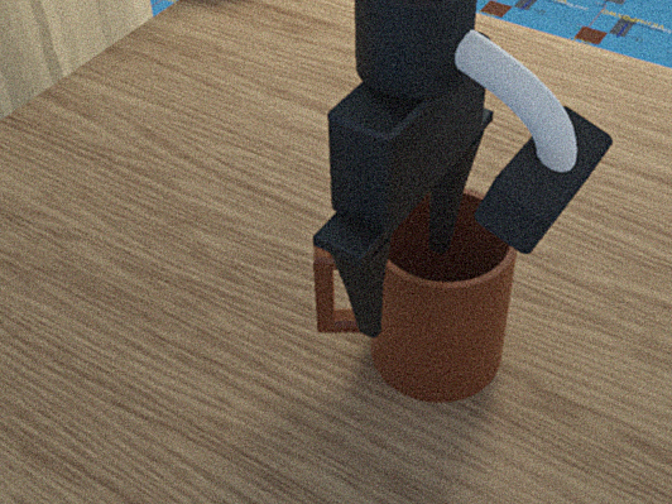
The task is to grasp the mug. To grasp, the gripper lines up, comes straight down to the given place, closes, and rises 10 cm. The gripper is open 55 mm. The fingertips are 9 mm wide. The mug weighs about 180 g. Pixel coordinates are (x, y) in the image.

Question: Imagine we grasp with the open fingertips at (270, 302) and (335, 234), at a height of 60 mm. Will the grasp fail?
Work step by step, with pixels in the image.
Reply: Way in: clear.
The fingers overlap it by 12 mm from their tips.
They only catch its edge, so the first finger pushes it aside.
Answer: Yes.
